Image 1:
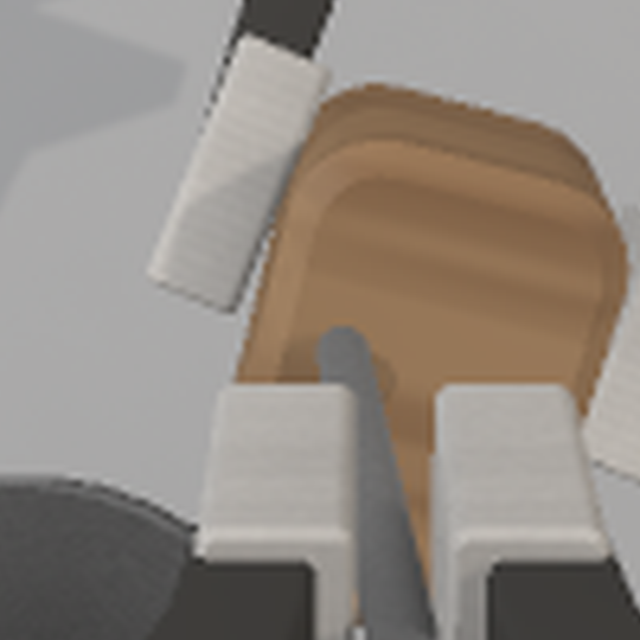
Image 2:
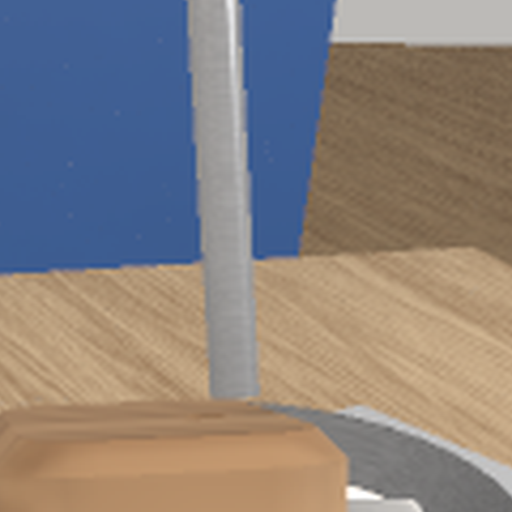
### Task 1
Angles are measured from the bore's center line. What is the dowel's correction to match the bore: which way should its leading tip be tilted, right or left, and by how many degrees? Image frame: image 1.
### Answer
Right, 3 degrees
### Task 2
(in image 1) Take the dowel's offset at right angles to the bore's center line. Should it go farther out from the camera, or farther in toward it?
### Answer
Farther out from the camera, 3.1 mm.
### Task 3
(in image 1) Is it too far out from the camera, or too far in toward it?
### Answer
Too far in toward the camera, 3.1 mm.
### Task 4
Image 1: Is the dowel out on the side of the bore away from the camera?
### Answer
No
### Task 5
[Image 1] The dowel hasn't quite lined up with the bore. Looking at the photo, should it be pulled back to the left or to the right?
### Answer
It should be pulled back to the right.
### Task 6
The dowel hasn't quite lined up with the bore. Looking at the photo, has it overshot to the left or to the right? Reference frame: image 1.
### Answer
It has overshot to the left.
